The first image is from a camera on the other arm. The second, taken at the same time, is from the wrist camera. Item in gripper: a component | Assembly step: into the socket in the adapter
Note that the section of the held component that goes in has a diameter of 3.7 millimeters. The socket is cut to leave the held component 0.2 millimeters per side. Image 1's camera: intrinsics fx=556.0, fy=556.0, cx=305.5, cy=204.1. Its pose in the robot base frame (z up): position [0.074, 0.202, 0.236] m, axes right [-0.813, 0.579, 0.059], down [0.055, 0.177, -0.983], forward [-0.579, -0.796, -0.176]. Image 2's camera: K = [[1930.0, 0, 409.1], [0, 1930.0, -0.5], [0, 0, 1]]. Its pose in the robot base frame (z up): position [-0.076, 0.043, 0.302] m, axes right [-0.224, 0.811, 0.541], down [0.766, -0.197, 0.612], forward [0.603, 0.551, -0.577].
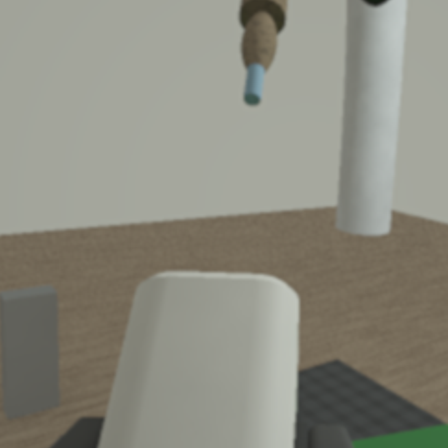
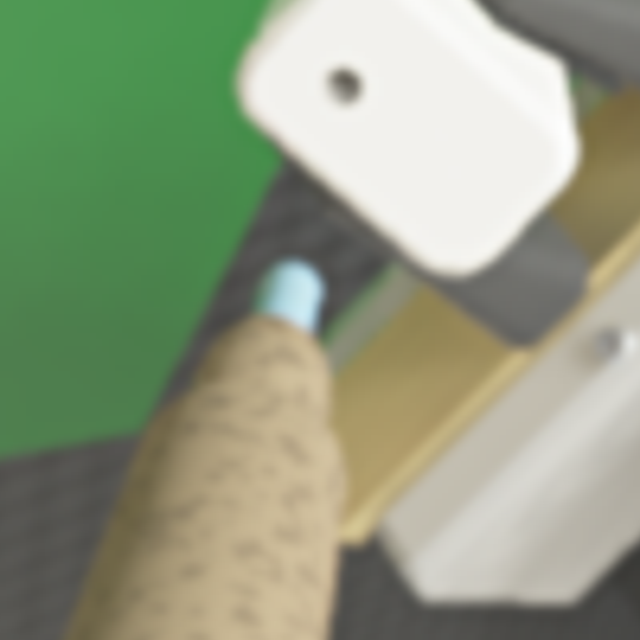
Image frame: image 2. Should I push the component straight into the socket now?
Yes. It's lined up and straight, so push it straight in.
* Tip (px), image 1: [252, 99]
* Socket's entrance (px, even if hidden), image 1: [221, 342]
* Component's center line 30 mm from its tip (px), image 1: [263, 12]
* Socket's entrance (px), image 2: [344, 86]
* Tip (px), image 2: [289, 289]
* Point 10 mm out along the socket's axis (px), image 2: [336, 116]
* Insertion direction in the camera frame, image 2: [0.03, -0.21, 0.98]
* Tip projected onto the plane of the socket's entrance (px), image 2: [342, 87]
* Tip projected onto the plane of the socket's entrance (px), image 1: [221, 343]
